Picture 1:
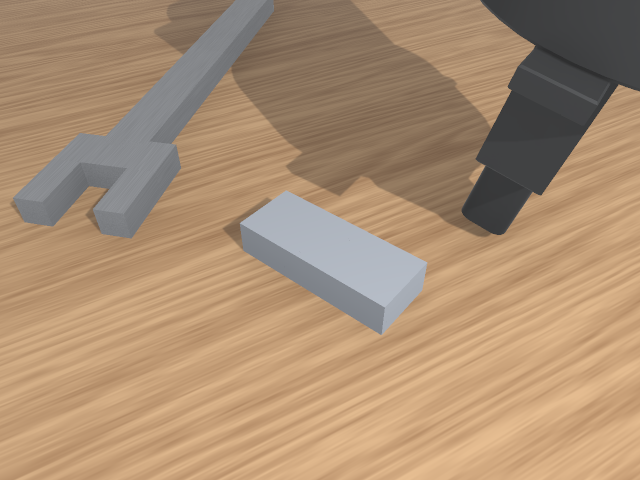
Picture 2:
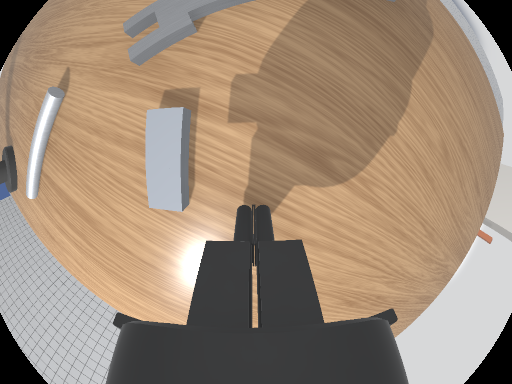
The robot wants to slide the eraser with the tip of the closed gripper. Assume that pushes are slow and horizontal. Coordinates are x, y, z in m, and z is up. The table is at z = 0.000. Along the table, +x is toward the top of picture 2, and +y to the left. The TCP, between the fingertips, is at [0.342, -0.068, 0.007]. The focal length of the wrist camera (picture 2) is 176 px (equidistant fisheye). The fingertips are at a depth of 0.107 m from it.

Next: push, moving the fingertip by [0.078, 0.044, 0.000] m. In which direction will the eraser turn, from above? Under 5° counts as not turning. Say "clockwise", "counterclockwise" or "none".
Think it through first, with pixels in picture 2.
The push goes from [253, 216] to [178, 89].
In picture 2, it goes mostly up.
The center of mass is at [167, 159].
The push's line passes right of the center of mass.
Pushing up, right of the center of mass, turns it counterclockwise.
Answer: counterclockwise

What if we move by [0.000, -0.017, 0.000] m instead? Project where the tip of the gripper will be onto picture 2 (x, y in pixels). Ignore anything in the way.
[281, 215]
